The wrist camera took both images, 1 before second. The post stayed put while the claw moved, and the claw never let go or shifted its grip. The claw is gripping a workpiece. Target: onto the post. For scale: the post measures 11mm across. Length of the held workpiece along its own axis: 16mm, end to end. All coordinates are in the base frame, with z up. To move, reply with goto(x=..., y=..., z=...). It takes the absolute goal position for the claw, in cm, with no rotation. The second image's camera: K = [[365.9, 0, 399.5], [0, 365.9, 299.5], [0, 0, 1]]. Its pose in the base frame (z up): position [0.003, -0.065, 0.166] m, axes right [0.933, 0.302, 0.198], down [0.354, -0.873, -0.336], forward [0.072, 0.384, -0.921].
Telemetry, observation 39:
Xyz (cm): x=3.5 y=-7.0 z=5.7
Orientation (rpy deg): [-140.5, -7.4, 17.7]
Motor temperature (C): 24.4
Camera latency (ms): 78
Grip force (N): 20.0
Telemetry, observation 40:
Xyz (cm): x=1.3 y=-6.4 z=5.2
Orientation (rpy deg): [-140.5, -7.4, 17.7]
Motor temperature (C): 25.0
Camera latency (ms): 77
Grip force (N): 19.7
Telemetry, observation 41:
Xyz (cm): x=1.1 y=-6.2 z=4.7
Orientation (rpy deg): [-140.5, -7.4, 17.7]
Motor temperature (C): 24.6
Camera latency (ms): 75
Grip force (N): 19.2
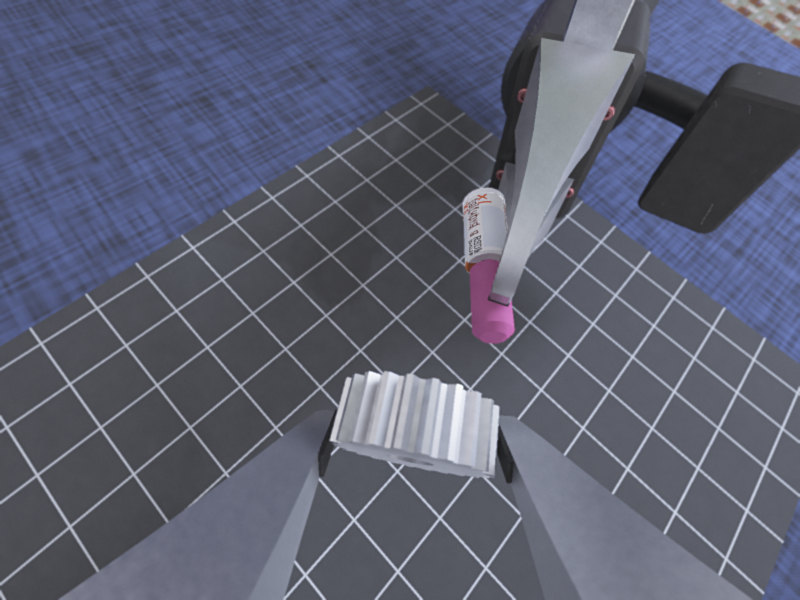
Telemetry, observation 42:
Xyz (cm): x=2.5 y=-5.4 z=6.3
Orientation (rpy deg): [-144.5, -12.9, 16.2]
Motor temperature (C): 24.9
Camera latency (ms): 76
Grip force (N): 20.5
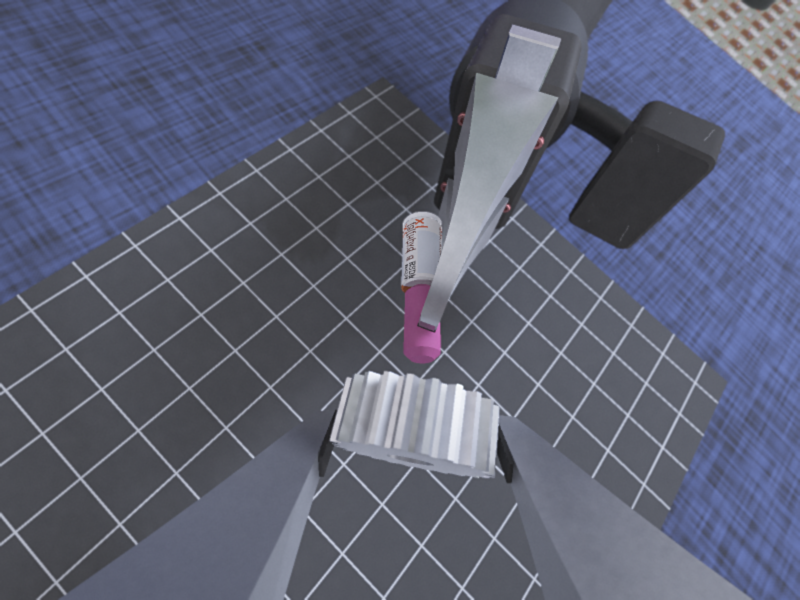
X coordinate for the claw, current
2.5 cm
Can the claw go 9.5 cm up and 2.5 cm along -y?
goto(x=2.5, y=-7.9, z=15.8)
